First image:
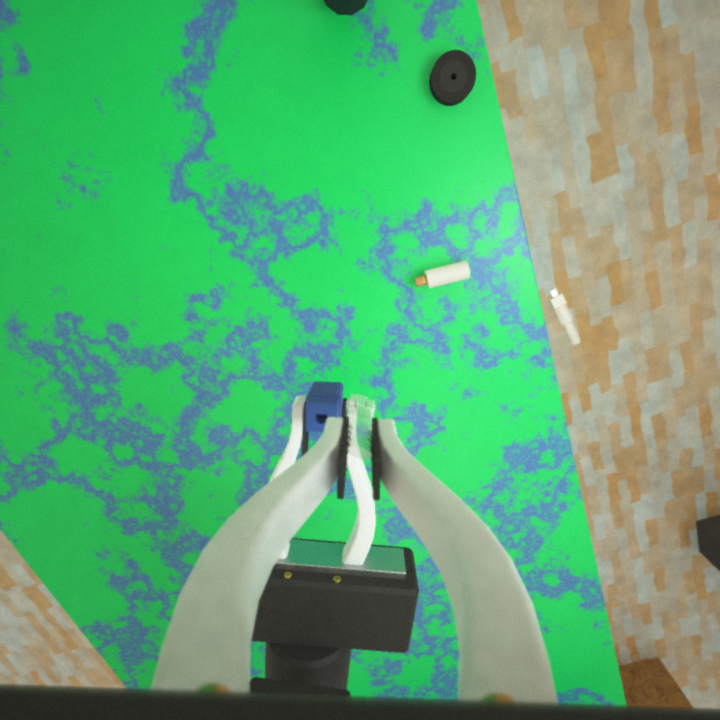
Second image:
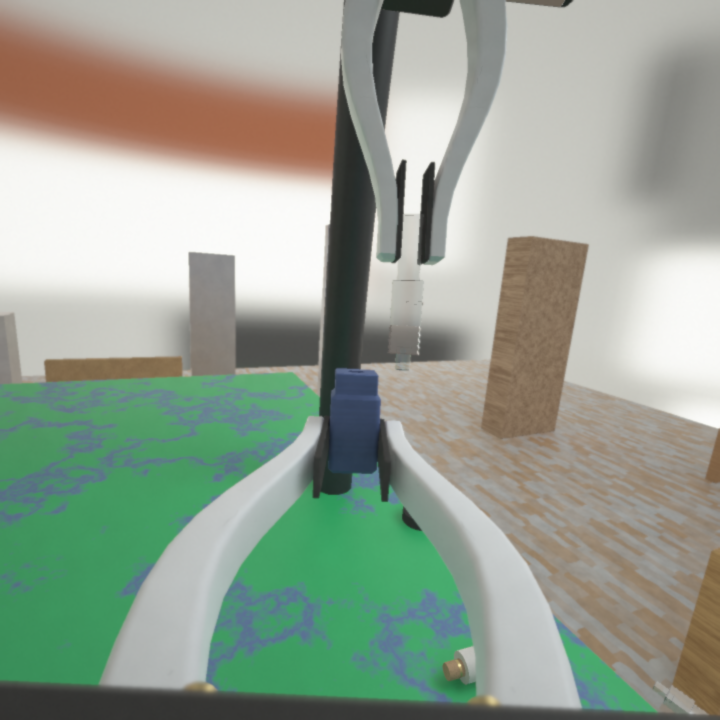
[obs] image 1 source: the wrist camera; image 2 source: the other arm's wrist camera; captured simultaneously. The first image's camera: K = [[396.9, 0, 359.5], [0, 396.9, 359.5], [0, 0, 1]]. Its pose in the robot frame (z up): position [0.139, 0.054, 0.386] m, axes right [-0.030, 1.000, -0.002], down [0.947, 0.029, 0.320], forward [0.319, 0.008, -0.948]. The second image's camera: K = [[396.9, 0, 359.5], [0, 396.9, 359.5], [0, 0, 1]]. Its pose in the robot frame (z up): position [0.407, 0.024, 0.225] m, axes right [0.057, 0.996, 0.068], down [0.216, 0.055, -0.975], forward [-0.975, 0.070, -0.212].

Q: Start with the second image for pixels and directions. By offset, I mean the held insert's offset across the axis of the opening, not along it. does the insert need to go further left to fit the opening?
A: yes
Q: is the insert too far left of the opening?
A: no
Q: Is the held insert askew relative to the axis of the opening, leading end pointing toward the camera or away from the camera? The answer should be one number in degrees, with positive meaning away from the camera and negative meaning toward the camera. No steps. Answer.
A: 0
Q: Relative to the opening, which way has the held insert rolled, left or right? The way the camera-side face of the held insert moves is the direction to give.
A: left
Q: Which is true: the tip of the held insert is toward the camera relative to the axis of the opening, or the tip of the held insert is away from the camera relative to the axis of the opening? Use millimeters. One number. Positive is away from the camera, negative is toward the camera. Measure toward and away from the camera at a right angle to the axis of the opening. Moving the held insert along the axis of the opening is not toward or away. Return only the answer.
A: 14.9
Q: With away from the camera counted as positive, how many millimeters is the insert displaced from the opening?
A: 14.9 mm
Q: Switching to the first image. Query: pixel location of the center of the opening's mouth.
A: [321, 417]
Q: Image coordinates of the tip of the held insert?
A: [360, 398]
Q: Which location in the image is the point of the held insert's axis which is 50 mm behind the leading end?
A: [360, 433]
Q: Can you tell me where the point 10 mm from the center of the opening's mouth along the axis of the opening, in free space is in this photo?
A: [319, 424]
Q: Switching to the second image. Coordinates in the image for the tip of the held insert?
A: [402, 369]
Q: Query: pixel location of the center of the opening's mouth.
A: [356, 371]
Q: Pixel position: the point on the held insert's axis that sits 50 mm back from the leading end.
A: [409, 259]
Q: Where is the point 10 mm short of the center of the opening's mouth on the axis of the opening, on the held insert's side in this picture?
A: [357, 348]
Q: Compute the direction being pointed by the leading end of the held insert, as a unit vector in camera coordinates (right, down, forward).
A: [-0.05, 0.99, 0.10]
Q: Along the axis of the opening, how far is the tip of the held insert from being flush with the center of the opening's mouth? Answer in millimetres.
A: 0.2 mm
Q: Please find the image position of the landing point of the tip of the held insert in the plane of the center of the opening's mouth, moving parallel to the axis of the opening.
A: [402, 370]
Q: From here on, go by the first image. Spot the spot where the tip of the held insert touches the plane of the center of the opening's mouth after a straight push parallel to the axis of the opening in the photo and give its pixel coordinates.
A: [360, 398]
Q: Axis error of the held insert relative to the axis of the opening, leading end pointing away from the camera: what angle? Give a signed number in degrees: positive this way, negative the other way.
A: 0
